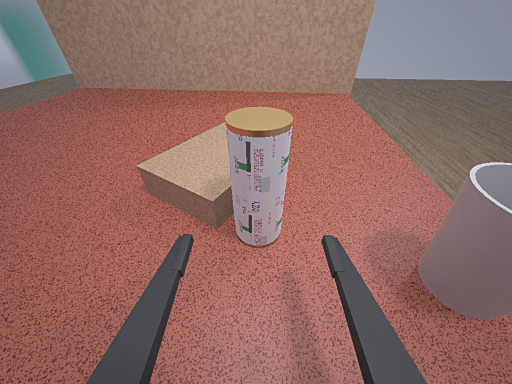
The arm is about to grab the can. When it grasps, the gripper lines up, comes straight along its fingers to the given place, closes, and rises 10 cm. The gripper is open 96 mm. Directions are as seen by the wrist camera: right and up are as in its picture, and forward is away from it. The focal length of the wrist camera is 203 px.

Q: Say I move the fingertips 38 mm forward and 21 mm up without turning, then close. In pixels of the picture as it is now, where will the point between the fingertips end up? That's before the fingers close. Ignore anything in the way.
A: (257, 205)

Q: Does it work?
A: No.

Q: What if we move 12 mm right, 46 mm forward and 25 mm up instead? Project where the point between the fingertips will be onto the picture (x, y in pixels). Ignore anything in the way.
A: (270, 201)

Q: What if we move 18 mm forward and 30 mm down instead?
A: (257, 269)

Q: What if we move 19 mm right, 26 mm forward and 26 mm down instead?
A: (278, 260)
